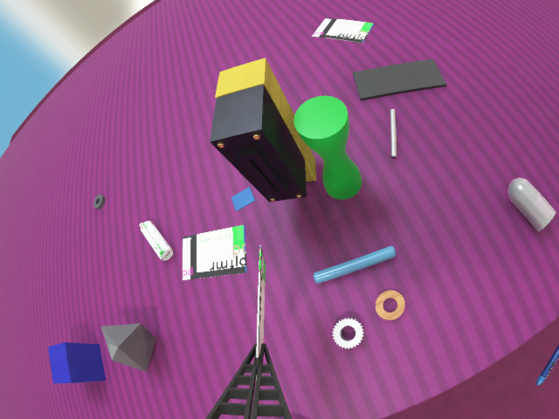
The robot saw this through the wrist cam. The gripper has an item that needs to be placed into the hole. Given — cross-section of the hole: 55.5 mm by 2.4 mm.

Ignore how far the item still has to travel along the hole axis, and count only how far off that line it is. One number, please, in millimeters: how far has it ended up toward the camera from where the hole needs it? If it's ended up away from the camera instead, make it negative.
+2.9 mm

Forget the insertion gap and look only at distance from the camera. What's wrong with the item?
Too close to the camera.

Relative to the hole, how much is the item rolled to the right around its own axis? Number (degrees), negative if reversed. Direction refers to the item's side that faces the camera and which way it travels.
19

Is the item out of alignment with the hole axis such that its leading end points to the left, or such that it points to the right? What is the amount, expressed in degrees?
Right, 1°

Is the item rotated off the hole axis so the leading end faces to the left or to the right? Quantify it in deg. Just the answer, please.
Right, 1°

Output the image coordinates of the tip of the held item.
(263, 255)

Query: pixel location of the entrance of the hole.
(265, 177)

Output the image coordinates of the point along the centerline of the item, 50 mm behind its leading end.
(260, 331)

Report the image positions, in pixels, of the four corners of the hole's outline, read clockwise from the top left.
(249, 160), (252, 159), (279, 192), (276, 192)

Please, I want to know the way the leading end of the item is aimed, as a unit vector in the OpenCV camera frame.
[0.02, -0.93, 0.37]

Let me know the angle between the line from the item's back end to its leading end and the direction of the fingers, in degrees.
68°

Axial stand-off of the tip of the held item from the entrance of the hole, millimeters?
59.8 mm

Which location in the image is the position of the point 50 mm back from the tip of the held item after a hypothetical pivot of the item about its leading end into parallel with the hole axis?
(262, 331)

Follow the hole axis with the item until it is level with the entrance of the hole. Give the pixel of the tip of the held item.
(264, 175)
